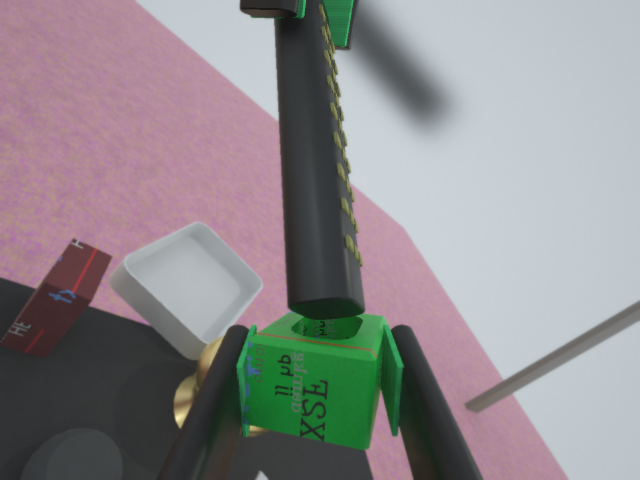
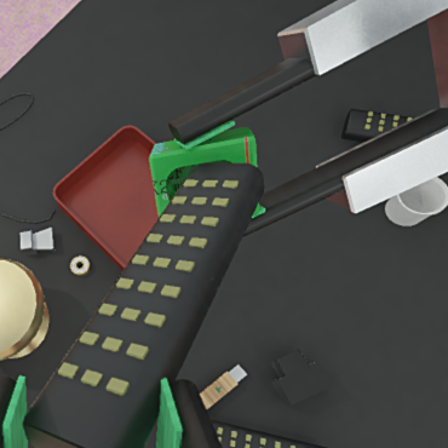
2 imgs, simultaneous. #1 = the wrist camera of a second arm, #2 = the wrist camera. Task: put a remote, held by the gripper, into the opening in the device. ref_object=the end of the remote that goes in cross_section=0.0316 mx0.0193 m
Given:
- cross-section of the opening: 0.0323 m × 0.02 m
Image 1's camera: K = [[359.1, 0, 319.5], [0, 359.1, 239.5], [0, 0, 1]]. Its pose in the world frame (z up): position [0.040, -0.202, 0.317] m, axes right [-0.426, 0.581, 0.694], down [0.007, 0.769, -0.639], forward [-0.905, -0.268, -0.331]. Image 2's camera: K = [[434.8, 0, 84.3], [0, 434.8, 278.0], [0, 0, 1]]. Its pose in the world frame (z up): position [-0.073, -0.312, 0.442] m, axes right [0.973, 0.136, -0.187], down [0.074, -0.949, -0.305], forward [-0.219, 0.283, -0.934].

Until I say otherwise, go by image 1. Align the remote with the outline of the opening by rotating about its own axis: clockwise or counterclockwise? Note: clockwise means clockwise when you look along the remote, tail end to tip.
Counterclockwise
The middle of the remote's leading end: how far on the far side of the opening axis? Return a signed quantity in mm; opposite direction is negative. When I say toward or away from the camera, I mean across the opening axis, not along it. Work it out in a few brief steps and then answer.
Image 1: tip at (329, 311), opening at (329, 323)
Image 2: tip at (225, 182), opening at (202, 185)
Let g be the gap along the axis, d the offset away from image 1's camera, and s the offset to the right in image 1
s ≈ -0.3 mm
In image 1 it looks 3.7 mm out along the axis: 0.97 g + 0.26 d = 3.7
In image 2 it looks 9.6 mm across the axis (right is positive): -0.96 d - 0.29 s = 9.6
Solving: g = 6.5 mm, d = -9.9 mm
Answer: -9.9
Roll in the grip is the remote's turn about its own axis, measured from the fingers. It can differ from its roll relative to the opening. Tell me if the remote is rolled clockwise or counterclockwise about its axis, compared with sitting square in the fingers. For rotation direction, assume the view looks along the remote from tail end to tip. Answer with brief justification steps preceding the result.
Across its tip, its midline runs from (300, 314) to (359, 307)
Square in the fingers, that would run from (304, 316) to (355, 305)
So it's rolled about 19° counterclockwise
Answer: Counterclockwise
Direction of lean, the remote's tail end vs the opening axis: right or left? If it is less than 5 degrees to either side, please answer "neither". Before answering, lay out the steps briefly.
Tip at (329, 311)
50 mm back along its center line: (316, 167)
If it were straight, that would be at (340, 141)
The difference has a component of 24.2 px left
At about 3.12 px/mm, that's 24.2 / 3.12 = 7.8 mm
Its tail end leans asin(7.8 / 50) = 9° that way, so its tip points right
Answer: Left
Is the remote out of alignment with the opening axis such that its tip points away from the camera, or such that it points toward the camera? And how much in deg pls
Toward, 24 degrees
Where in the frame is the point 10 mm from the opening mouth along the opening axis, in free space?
(331, 293)
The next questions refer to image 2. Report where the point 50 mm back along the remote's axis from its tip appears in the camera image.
(183, 256)
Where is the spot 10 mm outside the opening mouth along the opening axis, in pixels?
(202, 192)
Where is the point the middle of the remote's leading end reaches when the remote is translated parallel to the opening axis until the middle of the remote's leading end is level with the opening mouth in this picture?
(225, 178)
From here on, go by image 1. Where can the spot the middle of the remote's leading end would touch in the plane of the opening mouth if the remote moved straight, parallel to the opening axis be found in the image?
(327, 332)
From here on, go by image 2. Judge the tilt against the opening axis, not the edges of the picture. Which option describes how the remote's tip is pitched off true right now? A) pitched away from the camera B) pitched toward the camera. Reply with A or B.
B
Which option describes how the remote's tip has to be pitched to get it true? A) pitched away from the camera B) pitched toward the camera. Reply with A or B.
A
